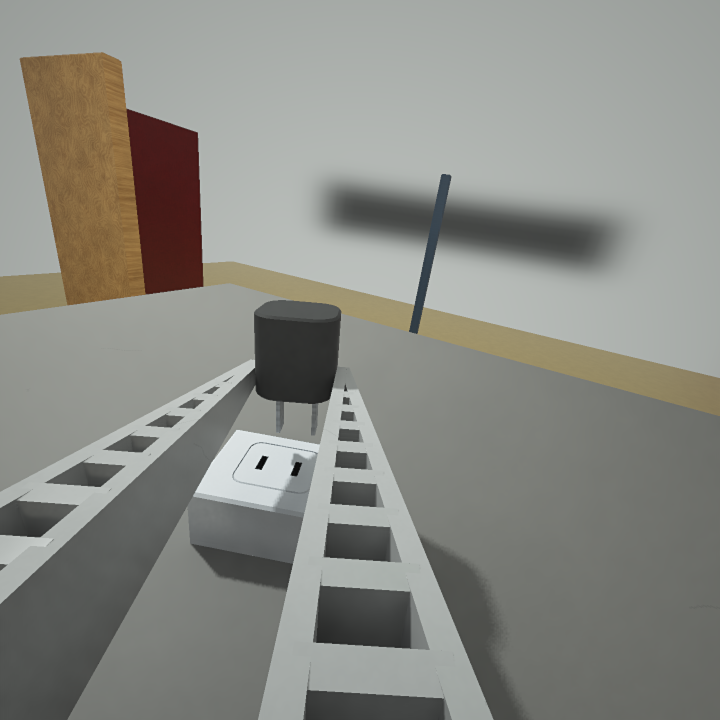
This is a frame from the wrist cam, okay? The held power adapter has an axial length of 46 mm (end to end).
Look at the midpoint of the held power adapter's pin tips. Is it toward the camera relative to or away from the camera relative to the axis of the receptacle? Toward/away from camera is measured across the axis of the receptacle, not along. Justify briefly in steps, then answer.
Lower end at (297, 430), receptacle at (279, 465)
Gap along the axis ≈ 10.0 mm
Pushed straight in, it lands at (295, 451)
Its miss has a component of 14.3 px away from the camera
Scale that way ≈ 1.83 px/mm
Offset = 14.3 / 1.83 = 7.8 mm
So: Away
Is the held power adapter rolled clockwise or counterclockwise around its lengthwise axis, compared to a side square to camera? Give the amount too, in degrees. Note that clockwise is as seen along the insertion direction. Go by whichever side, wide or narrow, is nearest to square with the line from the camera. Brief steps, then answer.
Across its lower end, its midline runs from (278, 428) to (316, 431)
Square to the camera, that would run from (277, 430) to (316, 429)
So it's rolled about 10° clockwise
So: Clockwise, 10 deg
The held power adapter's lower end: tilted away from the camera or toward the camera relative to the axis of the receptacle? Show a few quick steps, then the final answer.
Lower end at (297, 430)
30 mm back along its center line: (298, 354)
If it were straight, that would be at (303, 356)
The difference has a component of 1.6 px away from the camera
At about 1.17 px/mm, that's 1.6 / 1.17 = 1.4 mm
Its tail end leans asin(1.4 / 30) = 3° that way, so its lower end points toward the camera
So: Toward
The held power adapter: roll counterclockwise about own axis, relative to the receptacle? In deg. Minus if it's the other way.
5
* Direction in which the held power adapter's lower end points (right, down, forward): [-0.08, 0.94, 0.34]
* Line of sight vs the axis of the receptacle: 49 deg
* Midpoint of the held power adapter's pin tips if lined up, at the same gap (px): (280, 443)
